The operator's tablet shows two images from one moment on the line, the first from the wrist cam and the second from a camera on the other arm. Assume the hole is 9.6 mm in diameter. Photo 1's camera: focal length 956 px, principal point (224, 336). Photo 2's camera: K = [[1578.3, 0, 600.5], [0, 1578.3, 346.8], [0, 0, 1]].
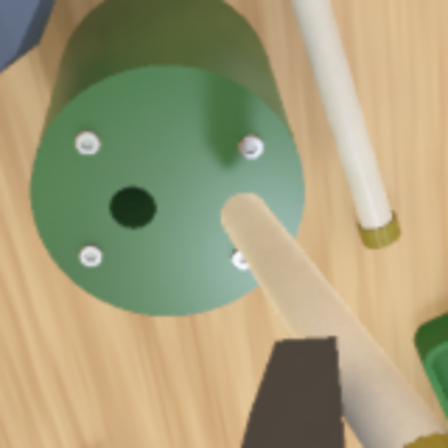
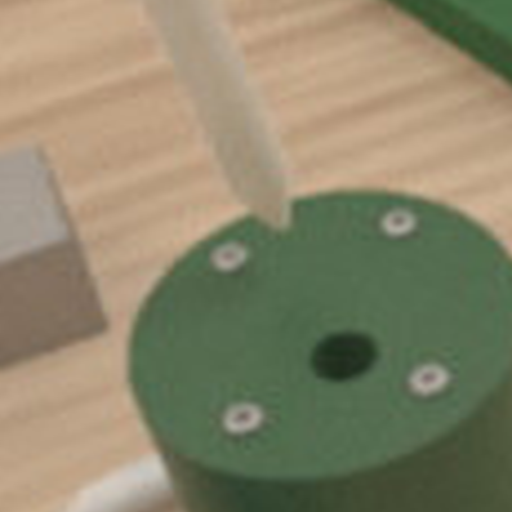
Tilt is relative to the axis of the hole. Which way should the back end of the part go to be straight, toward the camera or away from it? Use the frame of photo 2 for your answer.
Toward the camera, by 9°.
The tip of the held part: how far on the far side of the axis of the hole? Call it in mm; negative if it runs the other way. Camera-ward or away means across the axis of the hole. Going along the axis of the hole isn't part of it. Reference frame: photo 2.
21
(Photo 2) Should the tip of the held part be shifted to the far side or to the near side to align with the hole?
Near side
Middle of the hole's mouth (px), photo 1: (132, 208)
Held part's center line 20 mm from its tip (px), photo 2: (227, 108)
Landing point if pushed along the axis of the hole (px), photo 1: (231, 185)
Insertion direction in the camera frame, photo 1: [-0.06, -0.55, 0.83]
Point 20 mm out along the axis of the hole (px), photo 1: (130, 254)
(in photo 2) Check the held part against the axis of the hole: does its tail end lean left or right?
Left
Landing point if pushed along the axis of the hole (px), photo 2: (293, 266)
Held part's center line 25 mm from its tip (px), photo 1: (266, 246)
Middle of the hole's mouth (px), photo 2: (344, 356)
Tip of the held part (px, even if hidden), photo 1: (234, 202)
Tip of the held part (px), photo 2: (281, 226)
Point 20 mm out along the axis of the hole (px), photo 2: (314, 250)
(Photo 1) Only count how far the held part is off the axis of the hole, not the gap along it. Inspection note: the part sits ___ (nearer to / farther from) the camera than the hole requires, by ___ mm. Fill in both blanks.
Nearer to, 4 mm
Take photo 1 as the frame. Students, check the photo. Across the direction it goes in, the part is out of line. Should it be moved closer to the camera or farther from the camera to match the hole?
Farther
